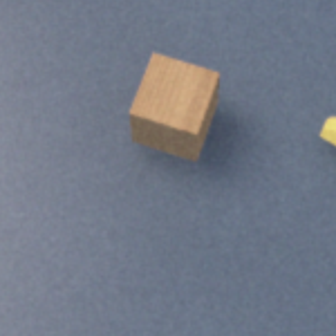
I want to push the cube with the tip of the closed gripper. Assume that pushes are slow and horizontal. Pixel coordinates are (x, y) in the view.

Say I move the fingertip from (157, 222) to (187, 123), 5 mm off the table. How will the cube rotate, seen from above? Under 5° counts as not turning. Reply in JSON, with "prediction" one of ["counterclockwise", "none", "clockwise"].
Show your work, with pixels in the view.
In the view, it goes mostly up.
The center of mass is at (175, 107). Projected to the push's height, it's at (175, 117).
The push's line passes right of the center of mass.
Pushing up, right of the center of mass, turns it counterclockwise.
Answer: {"prediction": "counterclockwise"}
